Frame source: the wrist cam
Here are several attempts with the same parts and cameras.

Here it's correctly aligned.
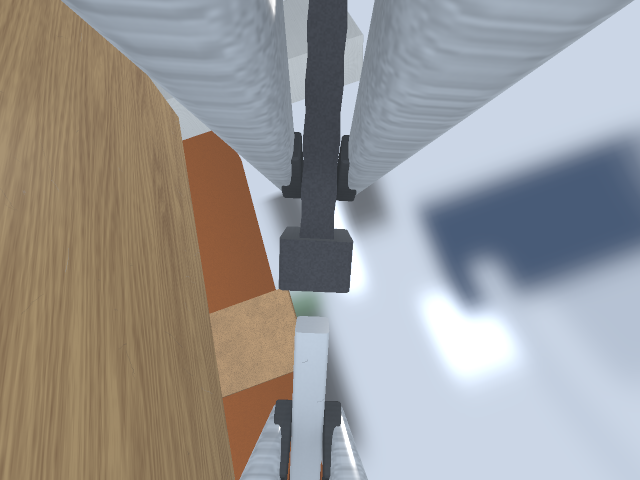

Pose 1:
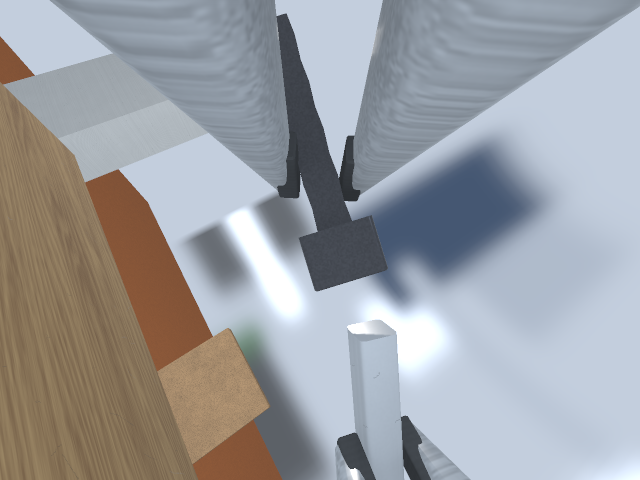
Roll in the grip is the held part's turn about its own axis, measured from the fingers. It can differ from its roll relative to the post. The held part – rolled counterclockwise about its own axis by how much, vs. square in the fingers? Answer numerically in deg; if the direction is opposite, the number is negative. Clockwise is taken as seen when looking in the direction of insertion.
-2.3

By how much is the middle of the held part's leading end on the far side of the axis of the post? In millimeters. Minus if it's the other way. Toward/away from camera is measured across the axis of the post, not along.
6.8

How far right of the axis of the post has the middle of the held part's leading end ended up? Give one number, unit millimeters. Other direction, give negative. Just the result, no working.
-4.9

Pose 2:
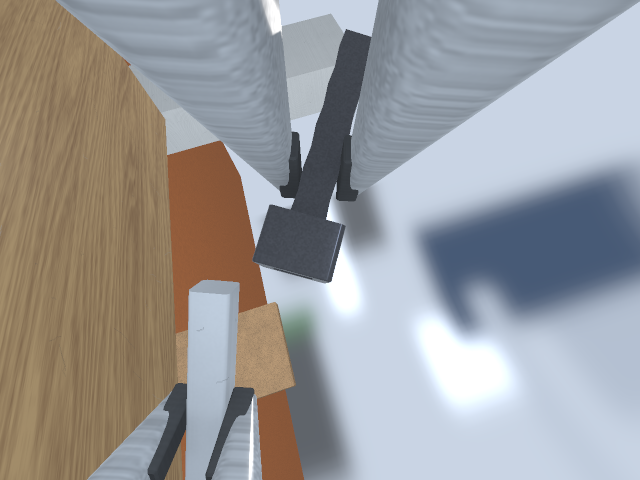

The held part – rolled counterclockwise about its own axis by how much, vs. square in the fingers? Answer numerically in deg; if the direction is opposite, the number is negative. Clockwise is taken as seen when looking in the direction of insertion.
2.5

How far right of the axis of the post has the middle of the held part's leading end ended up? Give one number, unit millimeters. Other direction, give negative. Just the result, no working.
19.4

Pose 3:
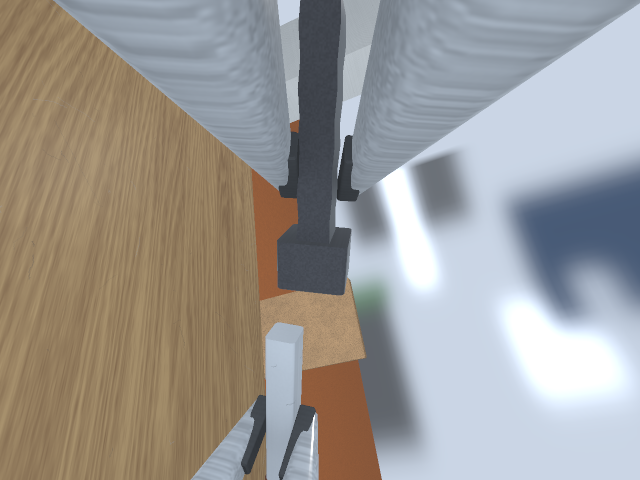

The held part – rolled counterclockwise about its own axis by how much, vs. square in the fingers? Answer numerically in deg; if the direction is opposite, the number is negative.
-9.2

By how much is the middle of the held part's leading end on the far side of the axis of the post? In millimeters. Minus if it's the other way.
-1.0

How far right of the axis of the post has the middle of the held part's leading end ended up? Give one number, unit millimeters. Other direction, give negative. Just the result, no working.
9.3

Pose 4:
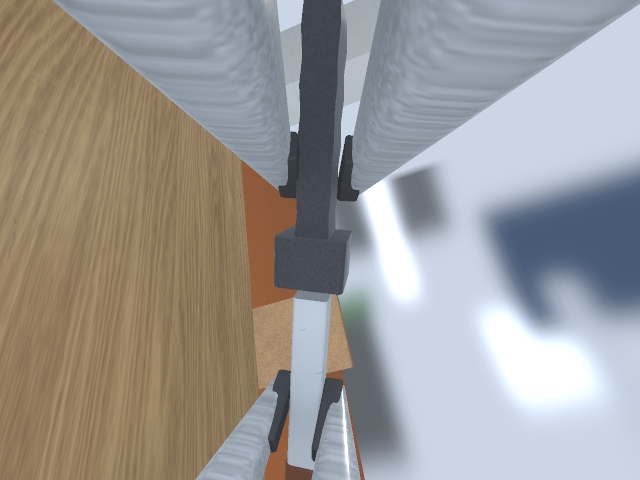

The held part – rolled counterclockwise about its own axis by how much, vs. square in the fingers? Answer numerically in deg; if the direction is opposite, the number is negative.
-11.0

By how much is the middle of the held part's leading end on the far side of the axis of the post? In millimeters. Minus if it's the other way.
-0.2

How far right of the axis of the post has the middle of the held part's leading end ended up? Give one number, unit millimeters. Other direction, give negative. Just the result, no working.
0.0

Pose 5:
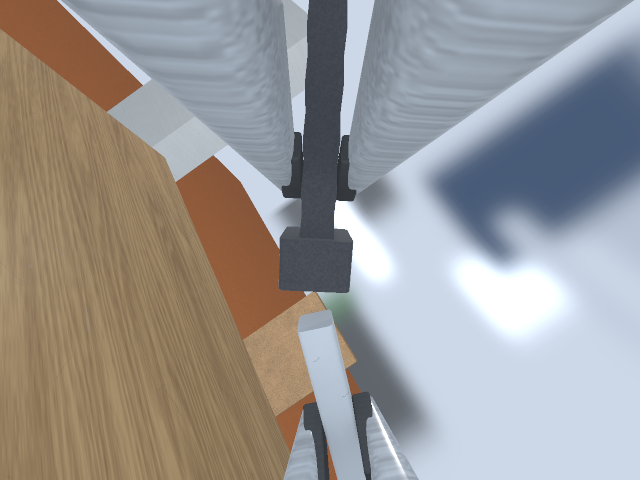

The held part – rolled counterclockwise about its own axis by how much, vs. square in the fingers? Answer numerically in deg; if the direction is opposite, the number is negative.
0.0

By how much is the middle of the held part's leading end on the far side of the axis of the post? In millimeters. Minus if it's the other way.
3.2

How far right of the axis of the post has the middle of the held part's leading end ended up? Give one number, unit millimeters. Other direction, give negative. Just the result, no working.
2.8

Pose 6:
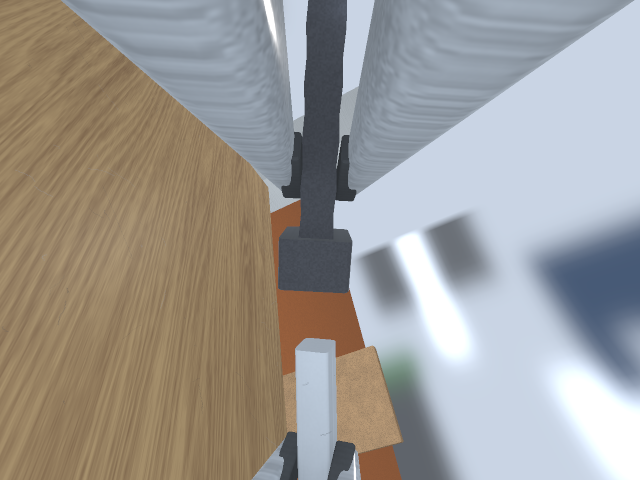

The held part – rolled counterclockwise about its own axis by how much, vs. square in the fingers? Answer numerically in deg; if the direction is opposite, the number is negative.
-1.1

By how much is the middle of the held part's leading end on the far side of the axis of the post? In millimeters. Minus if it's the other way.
-0.1

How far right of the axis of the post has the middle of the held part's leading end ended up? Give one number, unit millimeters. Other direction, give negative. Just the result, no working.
0.0

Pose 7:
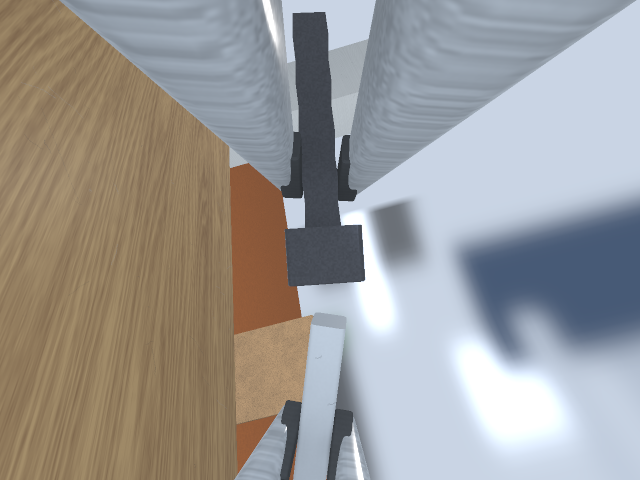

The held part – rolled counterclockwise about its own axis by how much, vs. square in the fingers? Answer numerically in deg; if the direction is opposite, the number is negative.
0.0

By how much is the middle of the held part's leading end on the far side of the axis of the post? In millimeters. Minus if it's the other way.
-6.1

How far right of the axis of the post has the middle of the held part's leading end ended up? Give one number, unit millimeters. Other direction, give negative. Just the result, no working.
-2.4
